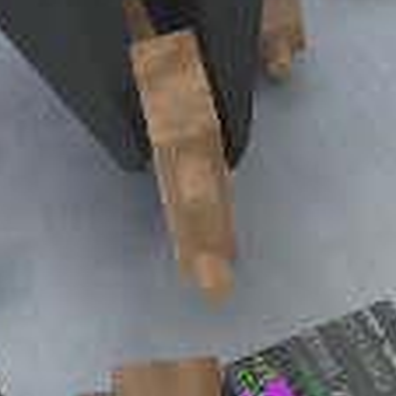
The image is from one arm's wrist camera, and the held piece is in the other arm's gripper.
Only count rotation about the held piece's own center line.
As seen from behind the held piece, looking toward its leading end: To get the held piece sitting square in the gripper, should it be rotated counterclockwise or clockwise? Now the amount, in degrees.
22° counterclockwise
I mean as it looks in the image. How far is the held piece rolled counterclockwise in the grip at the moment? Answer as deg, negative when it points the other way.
22
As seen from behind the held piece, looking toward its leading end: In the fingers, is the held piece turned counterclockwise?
no
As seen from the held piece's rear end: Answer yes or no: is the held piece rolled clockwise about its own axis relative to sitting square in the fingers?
yes
